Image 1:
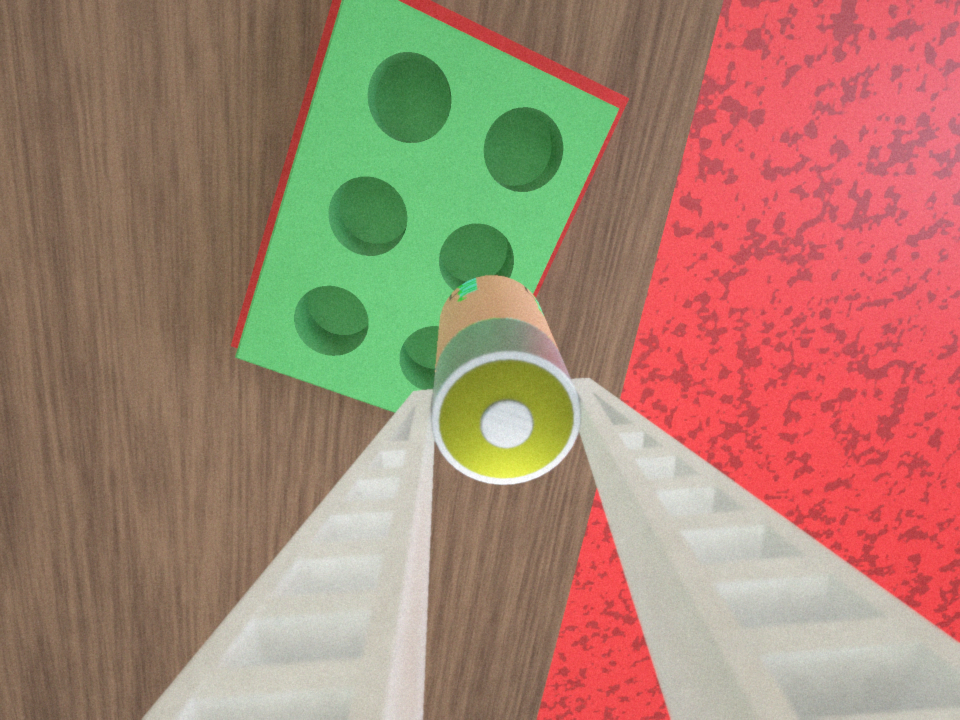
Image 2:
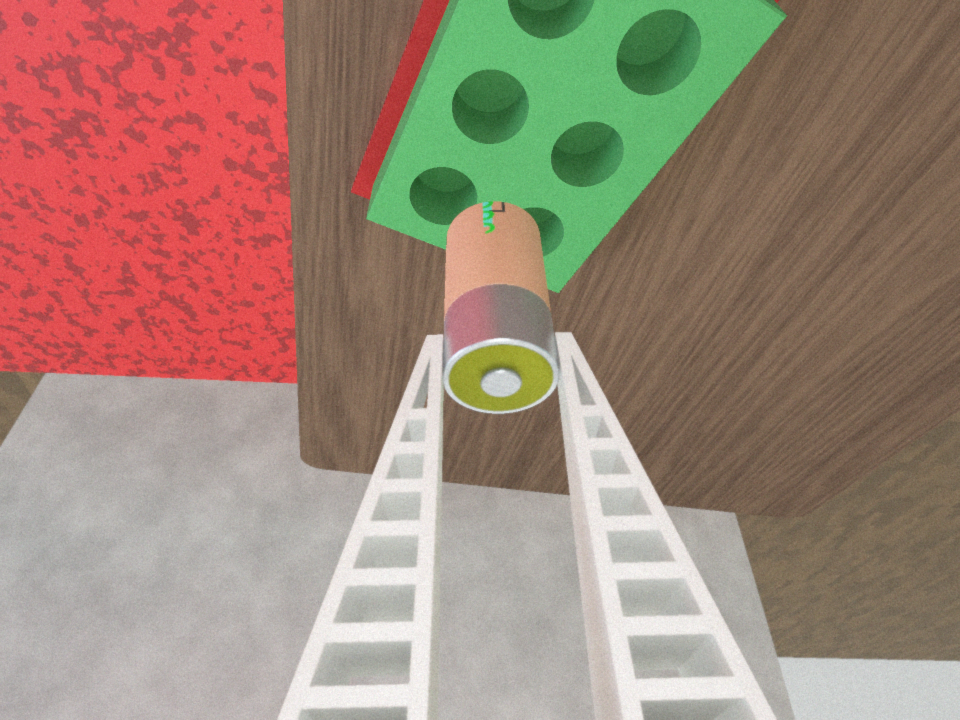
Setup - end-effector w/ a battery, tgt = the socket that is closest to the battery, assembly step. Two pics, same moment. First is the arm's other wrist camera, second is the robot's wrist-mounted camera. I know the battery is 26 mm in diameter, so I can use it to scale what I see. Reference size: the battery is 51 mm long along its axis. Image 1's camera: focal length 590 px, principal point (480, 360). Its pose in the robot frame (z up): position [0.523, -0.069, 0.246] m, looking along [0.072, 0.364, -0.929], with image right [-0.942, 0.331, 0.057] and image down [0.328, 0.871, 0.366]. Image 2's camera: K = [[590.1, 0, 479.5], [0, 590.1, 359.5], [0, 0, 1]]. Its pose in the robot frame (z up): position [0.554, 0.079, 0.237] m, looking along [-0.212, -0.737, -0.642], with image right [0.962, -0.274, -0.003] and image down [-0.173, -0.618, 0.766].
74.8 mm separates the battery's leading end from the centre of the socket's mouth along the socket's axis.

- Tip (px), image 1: (491, 325)
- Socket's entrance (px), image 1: (476, 261)
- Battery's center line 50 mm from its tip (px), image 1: (506, 422)
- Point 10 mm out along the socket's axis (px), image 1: (478, 267)
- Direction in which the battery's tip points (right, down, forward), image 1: [-0.03, -0.39, 0.92]
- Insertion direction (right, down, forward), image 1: [-0.06, -0.37, 0.93]
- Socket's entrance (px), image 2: (490, 108)
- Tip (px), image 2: (493, 240)
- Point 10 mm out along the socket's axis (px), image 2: (490, 122)
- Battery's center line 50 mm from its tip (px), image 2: (501, 380)
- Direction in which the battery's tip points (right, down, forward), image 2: [-0.02, -0.75, 0.66]
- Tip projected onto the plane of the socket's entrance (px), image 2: (490, 108)
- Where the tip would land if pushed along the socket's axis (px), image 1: (476, 262)
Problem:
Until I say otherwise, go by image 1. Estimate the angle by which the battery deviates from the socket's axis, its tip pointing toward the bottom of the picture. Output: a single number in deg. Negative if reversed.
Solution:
-1
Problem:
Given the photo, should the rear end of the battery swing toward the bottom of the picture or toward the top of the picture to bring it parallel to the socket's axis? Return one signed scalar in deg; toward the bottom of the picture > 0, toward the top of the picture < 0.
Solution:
-1
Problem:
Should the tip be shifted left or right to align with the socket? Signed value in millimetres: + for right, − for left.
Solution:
0.2
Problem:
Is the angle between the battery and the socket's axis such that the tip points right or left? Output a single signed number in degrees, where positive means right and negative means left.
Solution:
1
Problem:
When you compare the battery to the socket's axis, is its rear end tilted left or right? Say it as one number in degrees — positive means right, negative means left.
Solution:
-1
